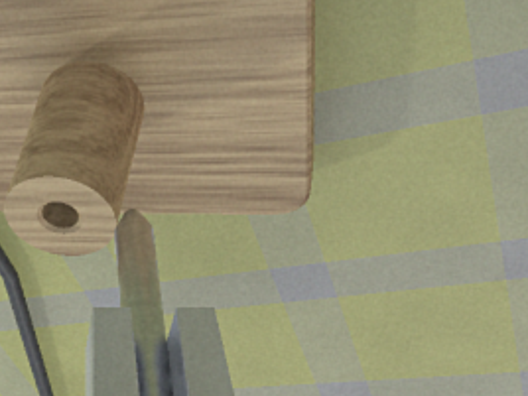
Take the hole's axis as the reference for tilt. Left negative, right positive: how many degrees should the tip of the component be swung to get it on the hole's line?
14°
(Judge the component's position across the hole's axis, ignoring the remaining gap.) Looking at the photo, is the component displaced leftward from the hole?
No
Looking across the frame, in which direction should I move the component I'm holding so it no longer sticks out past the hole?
To the left.
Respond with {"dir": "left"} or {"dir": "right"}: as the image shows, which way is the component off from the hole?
{"dir": "right"}
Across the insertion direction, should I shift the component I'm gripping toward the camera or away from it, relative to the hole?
I should shift it away from the camera.
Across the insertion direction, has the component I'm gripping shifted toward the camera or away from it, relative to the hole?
It has shifted toward the camera.
